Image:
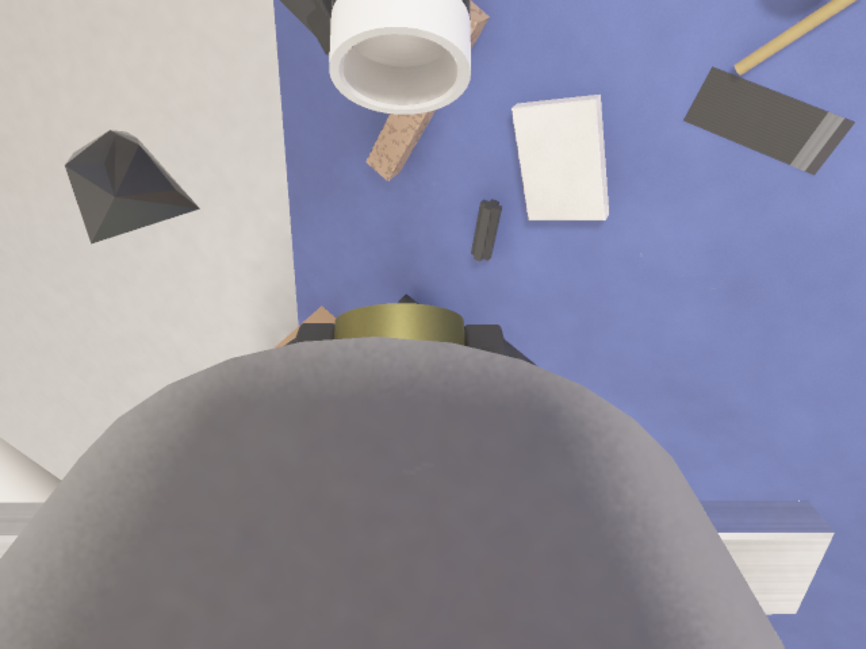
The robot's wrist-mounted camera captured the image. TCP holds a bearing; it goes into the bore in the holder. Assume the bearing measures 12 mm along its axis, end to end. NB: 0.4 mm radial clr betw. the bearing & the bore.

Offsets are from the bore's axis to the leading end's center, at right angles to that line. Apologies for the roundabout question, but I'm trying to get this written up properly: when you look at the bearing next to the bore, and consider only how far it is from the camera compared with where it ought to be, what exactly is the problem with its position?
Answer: It's too close to the camera
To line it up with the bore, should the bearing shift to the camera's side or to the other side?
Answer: the other side
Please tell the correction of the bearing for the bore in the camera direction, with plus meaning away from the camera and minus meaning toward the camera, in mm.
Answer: +6.7 mm
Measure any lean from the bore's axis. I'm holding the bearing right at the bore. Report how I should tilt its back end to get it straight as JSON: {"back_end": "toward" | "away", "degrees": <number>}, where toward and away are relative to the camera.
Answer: {"back_end": "away", "degrees": 5.5}
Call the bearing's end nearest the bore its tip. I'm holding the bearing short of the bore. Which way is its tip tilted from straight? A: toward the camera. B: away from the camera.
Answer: B
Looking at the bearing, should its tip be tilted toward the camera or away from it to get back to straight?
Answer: toward
